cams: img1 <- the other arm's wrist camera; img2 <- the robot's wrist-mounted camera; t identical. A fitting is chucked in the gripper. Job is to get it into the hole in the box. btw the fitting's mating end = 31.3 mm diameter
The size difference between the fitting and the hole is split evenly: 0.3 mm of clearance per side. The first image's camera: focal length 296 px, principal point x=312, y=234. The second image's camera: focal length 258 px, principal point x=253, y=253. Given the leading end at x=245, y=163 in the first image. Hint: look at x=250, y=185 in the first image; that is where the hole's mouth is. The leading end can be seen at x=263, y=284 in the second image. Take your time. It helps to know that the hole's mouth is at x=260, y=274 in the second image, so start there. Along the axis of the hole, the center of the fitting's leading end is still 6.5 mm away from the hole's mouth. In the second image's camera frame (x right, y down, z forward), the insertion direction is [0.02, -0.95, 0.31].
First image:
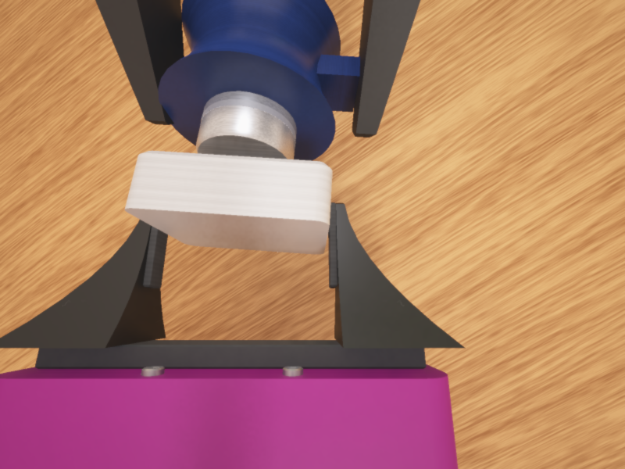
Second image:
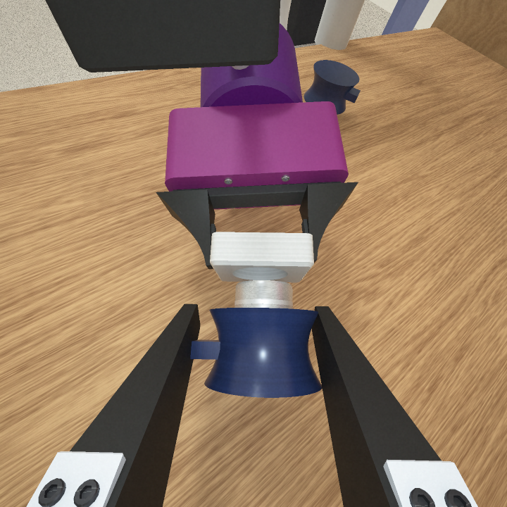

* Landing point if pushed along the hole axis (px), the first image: x=242, y=181
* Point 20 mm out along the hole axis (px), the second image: x=259, y=310
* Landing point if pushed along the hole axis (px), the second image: x=263, y=273

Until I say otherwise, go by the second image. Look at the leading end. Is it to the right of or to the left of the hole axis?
Right

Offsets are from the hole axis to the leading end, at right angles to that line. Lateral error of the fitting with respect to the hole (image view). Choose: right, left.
Right
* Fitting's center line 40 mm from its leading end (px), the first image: x=260, y=67
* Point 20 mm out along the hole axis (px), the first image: x=258, y=132

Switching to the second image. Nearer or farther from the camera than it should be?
nearer

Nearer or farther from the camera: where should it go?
farther

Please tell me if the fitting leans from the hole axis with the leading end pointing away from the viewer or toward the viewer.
Toward

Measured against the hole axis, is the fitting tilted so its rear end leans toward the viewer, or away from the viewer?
Away
